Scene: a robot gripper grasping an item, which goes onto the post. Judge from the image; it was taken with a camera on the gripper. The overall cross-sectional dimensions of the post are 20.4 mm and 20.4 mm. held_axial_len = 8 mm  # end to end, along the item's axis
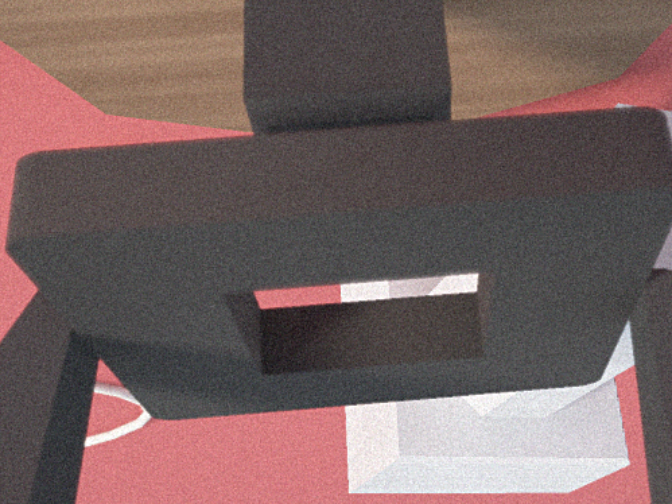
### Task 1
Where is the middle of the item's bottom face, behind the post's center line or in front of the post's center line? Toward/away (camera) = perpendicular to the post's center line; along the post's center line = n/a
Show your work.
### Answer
Leading end at x=362, y=257, post at x=355, y=159
Gap along the axis ≈ 10.6 mm
Pushed straight on, it lands at x=357, y=165
Its miss has a component of 5.8 px away from the viewer
Scale that way ≈ 4.5 px/mm
Offset = 5.8 / 4.5 = 1.3 mm
So: behind

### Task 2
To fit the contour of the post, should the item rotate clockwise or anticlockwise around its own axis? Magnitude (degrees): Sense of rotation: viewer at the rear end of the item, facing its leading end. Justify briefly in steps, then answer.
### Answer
Across its leading end, its midline runs from x=99, y=278 to x=621, y=237
Matched to the post, that would run from x=99, y=278 to x=621, y=237
So it's rolled about 0°
So: 0°
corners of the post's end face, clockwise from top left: x=266, y=126, x=433, y=114, x=433, y=188, x=286, y=199
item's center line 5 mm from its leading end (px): x=365, y=304
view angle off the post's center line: 62°
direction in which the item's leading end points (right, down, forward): [-0.08, -0.86, 0.51]
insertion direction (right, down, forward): [-0.08, -0.86, 0.51]
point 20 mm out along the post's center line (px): x=365, y=343
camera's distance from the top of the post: 11.0 cm
